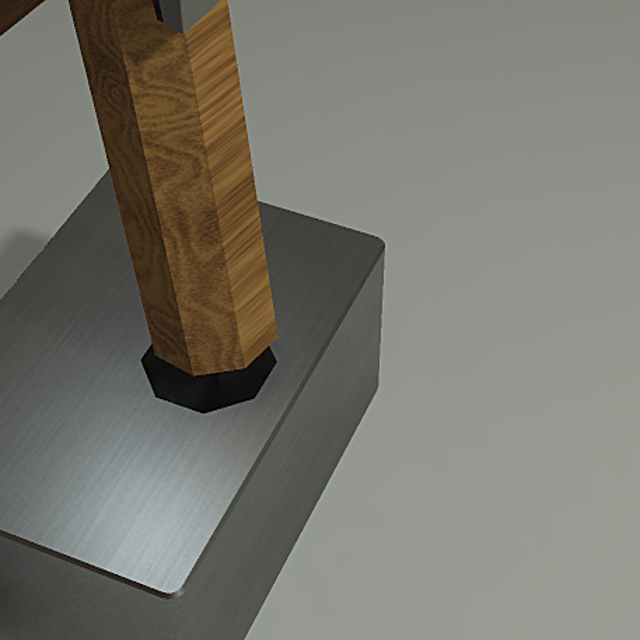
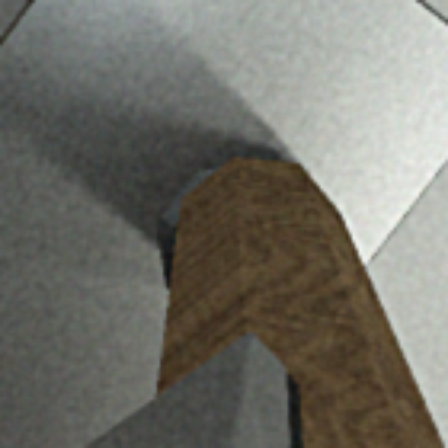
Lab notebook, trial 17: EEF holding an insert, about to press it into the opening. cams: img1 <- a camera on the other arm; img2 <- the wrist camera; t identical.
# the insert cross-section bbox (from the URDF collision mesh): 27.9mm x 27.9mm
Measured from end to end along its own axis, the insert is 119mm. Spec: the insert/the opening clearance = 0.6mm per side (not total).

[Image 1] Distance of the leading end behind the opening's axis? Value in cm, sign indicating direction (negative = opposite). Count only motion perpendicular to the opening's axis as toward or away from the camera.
0.36
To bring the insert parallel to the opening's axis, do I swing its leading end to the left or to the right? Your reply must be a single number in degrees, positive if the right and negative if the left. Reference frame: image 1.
-4
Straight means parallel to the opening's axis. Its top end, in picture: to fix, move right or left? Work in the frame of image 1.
right
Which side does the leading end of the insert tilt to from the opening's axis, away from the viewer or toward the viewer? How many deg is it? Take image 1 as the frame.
3° toward
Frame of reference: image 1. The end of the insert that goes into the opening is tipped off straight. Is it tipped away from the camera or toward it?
toward
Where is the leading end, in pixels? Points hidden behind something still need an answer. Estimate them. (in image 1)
[215, 331]
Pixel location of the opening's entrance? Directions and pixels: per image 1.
[208, 360]
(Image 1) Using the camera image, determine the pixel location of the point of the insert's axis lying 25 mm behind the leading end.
[199, 251]
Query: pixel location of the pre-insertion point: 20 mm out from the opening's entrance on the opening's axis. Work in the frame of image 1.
[203, 300]
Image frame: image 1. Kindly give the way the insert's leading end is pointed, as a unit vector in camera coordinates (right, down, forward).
[0.06, 0.70, 0.72]
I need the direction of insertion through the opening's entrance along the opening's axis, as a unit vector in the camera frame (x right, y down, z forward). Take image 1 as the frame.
[-0.02, 0.67, 0.74]
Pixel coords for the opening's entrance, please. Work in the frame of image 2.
[240, 242]
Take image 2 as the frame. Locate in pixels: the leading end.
[258, 235]
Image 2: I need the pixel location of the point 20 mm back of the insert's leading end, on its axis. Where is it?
[263, 272]
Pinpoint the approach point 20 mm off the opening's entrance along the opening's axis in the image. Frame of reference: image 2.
[252, 284]
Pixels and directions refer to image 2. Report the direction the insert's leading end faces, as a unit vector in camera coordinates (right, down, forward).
[-0.12, -0.15, 0.98]
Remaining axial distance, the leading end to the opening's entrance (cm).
0.58 cm
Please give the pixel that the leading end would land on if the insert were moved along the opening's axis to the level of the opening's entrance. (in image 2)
[254, 224]
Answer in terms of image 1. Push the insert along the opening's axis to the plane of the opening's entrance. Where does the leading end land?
[216, 348]
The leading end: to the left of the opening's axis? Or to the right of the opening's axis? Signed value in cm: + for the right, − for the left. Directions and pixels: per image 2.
0.33
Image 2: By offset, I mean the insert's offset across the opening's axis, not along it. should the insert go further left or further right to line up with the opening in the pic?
further left
